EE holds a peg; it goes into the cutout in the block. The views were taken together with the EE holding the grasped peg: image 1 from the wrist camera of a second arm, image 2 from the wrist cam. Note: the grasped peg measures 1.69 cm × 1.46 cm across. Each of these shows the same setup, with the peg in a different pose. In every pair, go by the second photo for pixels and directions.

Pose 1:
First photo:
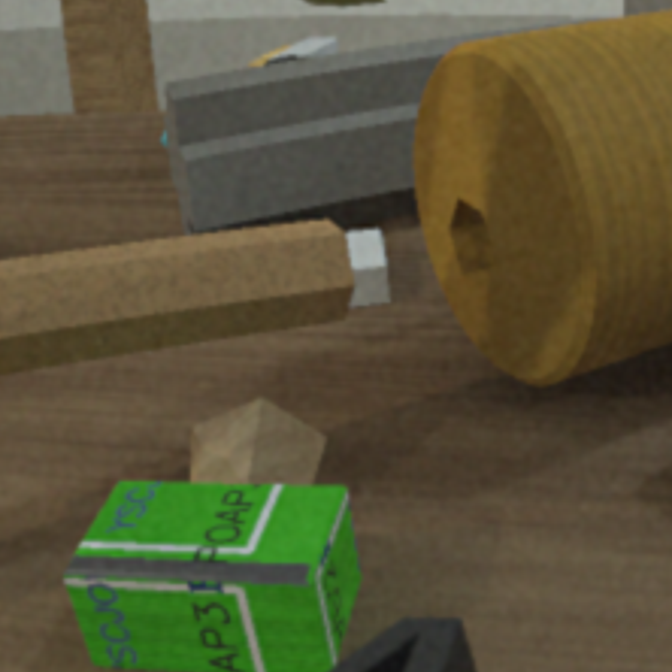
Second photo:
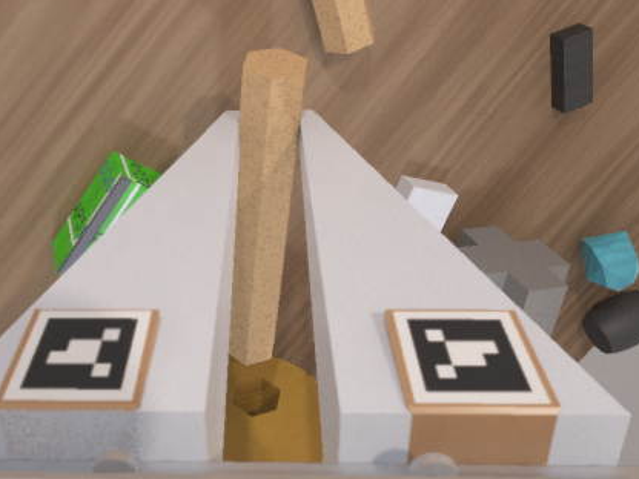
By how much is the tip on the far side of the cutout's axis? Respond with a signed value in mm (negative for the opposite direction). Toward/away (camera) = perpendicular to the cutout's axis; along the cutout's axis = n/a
-4.4
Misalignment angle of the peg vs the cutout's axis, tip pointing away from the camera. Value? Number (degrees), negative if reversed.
7
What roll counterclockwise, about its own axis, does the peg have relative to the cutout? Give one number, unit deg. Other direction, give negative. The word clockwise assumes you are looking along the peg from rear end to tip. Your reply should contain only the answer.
2

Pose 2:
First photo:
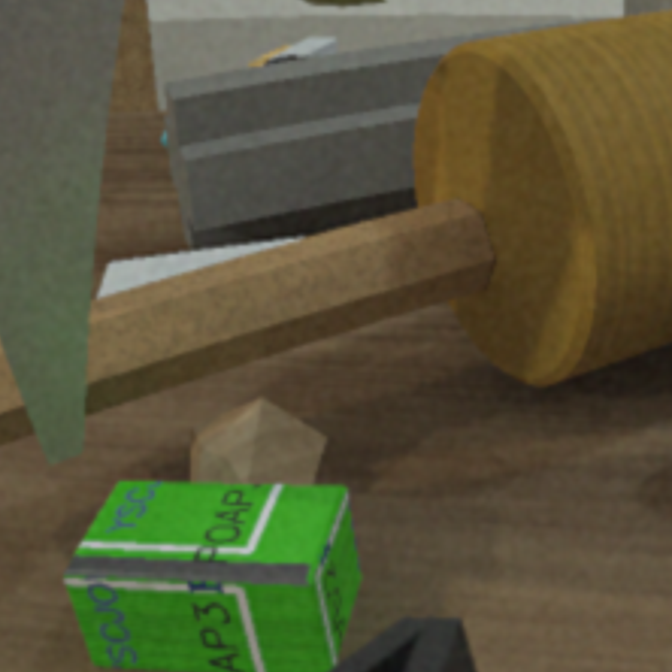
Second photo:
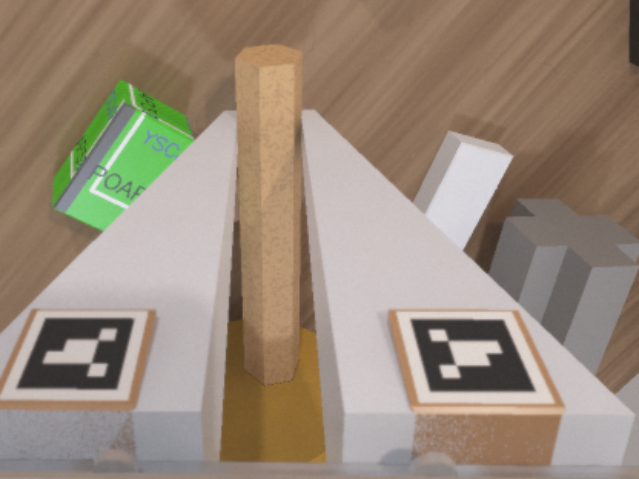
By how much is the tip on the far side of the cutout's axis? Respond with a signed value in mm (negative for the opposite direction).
-0.1
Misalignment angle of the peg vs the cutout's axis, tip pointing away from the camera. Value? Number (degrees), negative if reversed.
0
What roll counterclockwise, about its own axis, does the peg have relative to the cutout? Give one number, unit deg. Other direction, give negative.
0

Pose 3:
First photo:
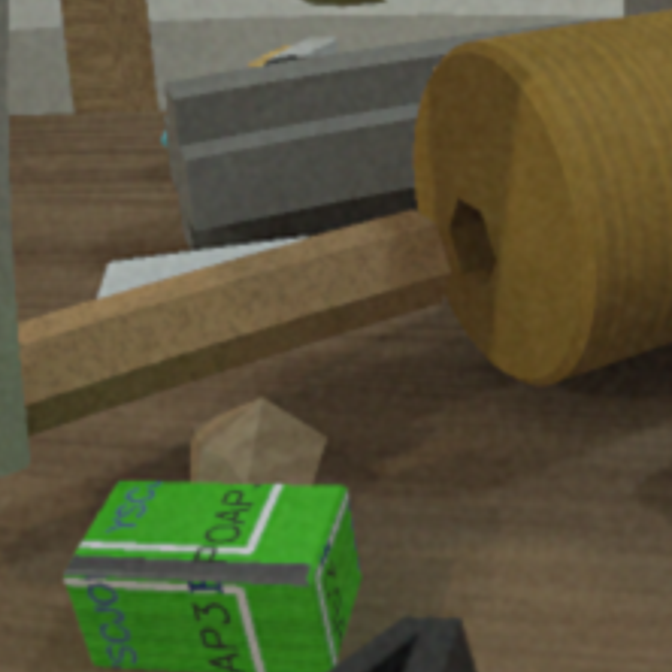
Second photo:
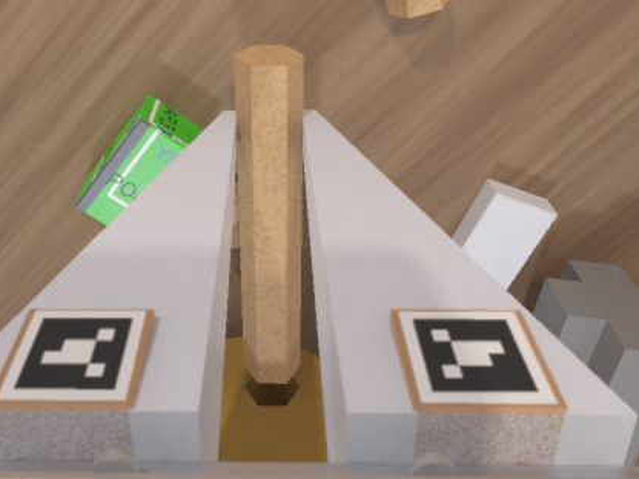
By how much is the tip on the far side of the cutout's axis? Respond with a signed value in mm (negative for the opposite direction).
0.0
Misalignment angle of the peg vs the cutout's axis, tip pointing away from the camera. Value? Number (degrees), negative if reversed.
0
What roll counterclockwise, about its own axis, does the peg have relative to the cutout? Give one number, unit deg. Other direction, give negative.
0
